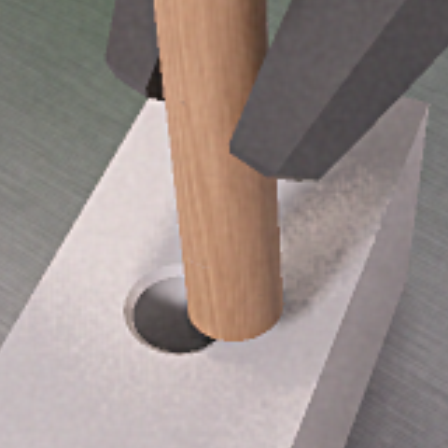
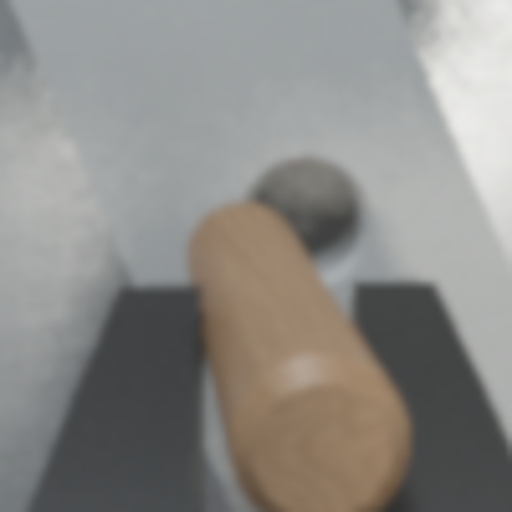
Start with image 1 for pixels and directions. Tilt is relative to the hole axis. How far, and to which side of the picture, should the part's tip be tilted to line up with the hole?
3° to the left
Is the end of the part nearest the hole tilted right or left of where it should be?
right
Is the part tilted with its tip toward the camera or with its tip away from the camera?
It's tilted 6° with its tip toward the camera.
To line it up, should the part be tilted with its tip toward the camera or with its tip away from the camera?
Tilt it 6° with its tip away from the camera.
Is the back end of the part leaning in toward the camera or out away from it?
away
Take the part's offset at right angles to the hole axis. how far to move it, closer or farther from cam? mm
farther, 3 mm
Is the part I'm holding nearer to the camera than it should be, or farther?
It's nearer than it should be.
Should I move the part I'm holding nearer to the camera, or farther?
I should move it farther.
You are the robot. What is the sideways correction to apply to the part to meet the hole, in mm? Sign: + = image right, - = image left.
-7 mm
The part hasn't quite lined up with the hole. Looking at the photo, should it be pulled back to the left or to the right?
It should be pulled back to the left.
